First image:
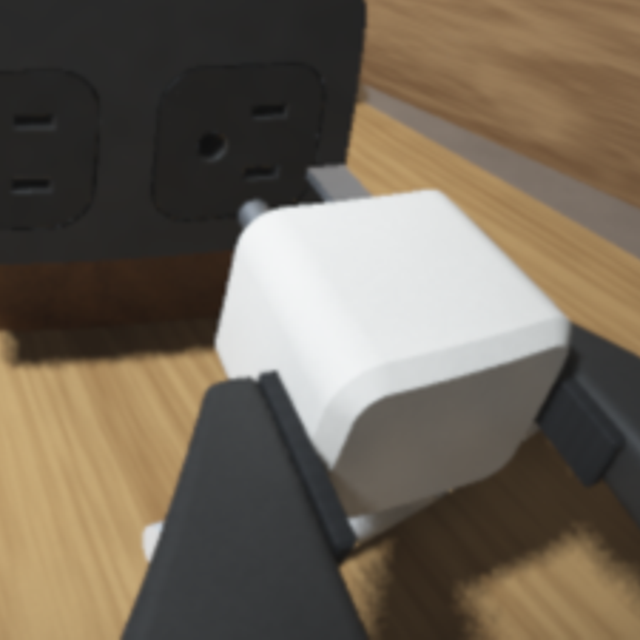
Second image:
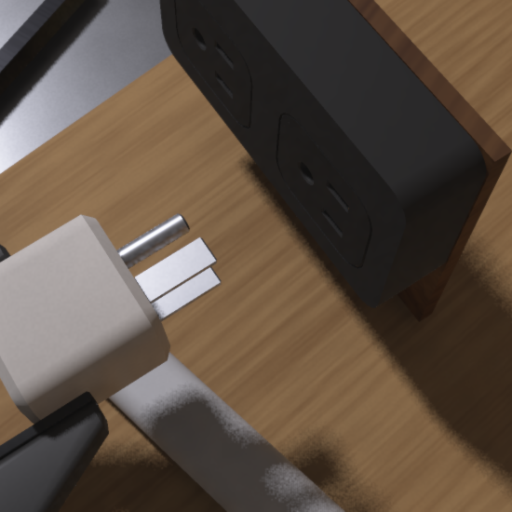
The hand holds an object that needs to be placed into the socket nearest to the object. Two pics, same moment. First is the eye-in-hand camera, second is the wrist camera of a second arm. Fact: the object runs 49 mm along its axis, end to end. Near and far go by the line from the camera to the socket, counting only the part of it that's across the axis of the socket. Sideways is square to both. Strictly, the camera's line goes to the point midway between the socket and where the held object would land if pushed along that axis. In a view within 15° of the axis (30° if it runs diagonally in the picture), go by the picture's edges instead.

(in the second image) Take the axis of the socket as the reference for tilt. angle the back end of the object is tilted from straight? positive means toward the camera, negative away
-4.4°

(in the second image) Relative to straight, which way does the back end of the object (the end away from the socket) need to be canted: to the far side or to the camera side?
Camera side

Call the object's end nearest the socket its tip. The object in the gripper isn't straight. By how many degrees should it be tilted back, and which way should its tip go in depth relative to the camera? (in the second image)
4.4°, tip away from the camera

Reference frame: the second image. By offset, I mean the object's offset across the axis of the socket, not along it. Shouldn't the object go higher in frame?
No

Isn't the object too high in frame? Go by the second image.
Yes
